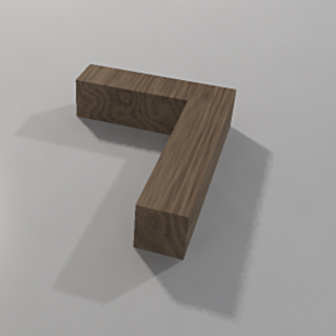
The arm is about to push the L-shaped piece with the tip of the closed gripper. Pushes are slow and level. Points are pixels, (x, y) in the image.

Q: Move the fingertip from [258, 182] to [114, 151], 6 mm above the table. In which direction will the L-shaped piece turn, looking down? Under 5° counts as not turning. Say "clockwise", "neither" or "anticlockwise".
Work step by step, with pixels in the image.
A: In the image, it goes mostly left.
The center of mass is at [169, 135]. Projected to the push's height, it's at [168, 144].
The push's line passes below the center of mass.
Pushing left, below the center of mass, turns it clockwise.
Answer: clockwise
